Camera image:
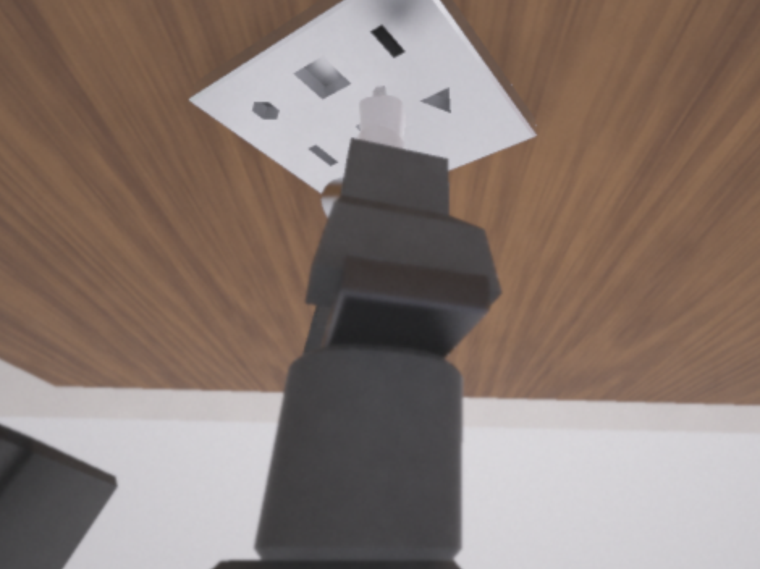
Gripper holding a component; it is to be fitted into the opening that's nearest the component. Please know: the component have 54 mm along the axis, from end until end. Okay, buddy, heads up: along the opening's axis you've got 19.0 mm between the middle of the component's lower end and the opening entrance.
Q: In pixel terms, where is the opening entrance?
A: (388, 41)

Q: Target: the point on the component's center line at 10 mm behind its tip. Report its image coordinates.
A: (382, 120)

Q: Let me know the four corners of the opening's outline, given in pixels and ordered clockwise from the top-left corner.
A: (371, 31), (382, 25), (404, 51), (393, 57)

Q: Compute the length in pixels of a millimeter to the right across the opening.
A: 3.3

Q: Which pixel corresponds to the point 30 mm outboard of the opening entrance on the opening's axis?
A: (379, 110)

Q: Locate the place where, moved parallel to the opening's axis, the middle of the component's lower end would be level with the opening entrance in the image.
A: (388, 53)

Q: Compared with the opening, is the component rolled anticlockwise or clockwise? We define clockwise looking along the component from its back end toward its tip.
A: clockwise

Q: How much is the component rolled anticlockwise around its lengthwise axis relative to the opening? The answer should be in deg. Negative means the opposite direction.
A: -29

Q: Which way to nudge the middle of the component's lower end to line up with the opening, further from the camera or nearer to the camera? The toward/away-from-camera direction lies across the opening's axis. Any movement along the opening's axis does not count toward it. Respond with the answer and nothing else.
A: nearer

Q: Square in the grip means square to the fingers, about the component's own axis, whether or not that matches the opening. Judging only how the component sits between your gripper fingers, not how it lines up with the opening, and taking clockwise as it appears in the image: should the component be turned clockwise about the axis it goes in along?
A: Yes

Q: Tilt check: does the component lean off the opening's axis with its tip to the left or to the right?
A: left

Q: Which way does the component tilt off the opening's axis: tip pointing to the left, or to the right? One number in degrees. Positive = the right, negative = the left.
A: -5
